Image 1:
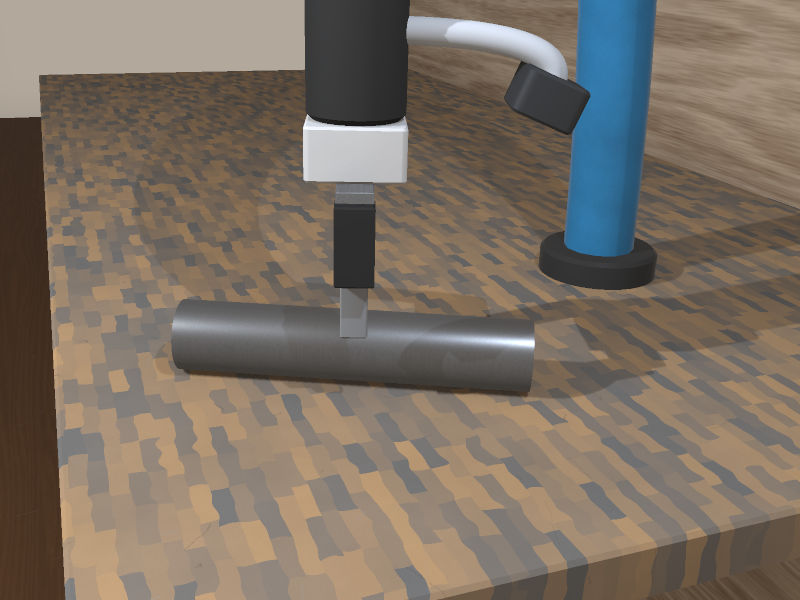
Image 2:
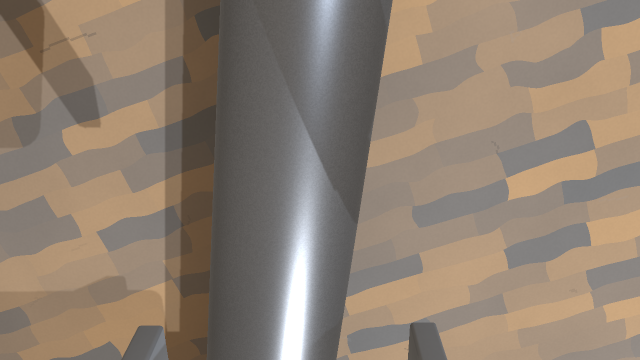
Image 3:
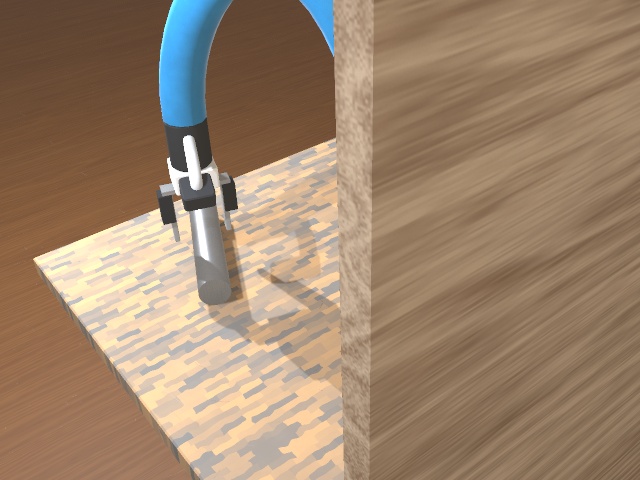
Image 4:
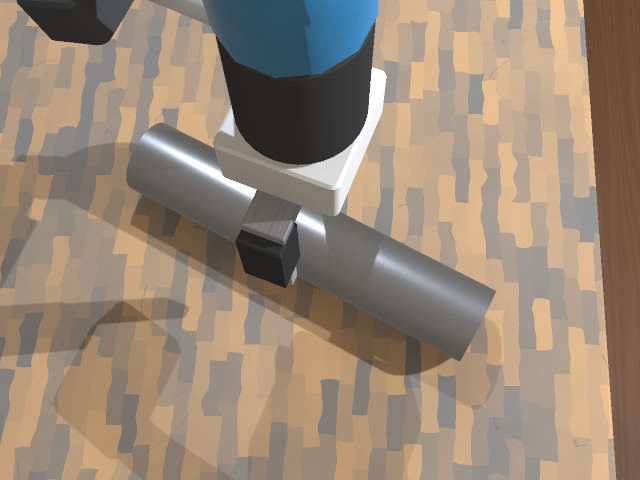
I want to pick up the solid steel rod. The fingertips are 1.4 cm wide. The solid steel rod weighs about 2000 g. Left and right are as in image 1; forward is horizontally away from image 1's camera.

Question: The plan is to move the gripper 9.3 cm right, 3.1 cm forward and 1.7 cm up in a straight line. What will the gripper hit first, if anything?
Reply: Nothing
